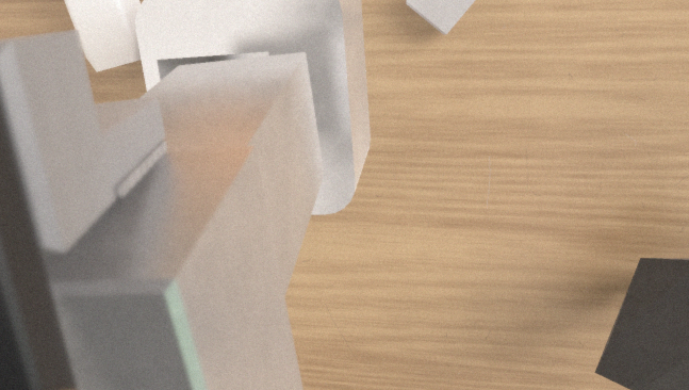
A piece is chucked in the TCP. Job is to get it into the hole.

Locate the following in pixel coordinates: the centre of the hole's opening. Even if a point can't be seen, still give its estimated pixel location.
(220, 113)

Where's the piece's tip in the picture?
(253, 121)

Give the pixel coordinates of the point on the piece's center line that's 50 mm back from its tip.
(194, 210)

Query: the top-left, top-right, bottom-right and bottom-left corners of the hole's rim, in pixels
(156, 59), (268, 51), (281, 165), (175, 169)

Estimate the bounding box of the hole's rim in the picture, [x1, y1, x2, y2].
[156, 51, 281, 169]

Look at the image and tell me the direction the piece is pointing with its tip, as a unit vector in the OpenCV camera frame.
[0.15, -0.45, 0.88]

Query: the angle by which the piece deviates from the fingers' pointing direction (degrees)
13°

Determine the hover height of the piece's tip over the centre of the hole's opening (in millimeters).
21.5 mm

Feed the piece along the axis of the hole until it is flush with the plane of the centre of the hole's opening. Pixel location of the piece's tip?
(271, 103)

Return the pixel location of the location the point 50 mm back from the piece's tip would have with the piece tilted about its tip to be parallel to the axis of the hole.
(186, 184)

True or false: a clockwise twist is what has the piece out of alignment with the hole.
False

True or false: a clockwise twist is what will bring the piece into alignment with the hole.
True

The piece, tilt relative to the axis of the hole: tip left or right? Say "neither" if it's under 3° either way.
neither

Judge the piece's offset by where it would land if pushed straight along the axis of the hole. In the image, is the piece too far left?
No

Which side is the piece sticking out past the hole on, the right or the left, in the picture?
right

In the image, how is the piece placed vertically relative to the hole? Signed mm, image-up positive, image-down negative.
+3.8 mm

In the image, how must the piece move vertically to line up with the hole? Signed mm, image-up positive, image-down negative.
-3.8 mm

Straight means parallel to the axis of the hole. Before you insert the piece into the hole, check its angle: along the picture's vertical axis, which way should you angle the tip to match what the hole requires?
Down
